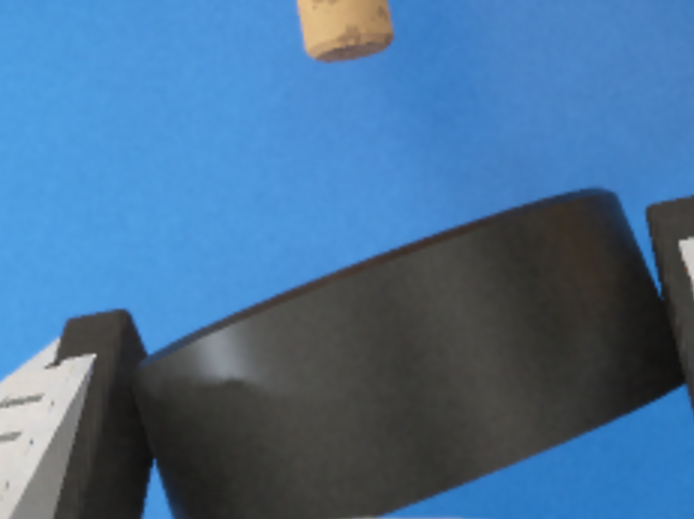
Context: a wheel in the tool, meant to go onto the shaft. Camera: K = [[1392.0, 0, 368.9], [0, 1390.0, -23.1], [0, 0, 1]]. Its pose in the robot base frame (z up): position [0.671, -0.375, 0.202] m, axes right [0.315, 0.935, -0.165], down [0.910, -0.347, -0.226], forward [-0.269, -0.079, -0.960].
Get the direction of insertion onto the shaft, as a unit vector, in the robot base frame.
[-0.99, 0.14, 0.00]
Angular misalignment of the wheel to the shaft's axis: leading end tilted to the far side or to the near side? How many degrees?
far side, 2°
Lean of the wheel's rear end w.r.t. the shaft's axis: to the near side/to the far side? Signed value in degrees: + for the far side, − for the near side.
-2
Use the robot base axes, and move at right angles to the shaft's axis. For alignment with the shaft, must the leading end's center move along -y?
no
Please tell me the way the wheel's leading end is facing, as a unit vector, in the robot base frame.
[-1.00, -0.04, 0.00]
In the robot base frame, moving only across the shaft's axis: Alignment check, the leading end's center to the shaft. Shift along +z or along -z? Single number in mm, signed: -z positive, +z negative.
-1.0
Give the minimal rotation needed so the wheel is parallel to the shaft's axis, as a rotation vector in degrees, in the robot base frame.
[0, 0, -10]
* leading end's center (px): [374, 280]
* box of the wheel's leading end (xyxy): [127, 183, 611, 372]
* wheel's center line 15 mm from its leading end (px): [436, 449]
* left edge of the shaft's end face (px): [315, 59]
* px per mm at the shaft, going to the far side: 2.3
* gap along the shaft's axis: 20.1 mm
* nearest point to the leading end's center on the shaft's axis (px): [393, 276]
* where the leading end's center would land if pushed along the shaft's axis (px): [334, 58]
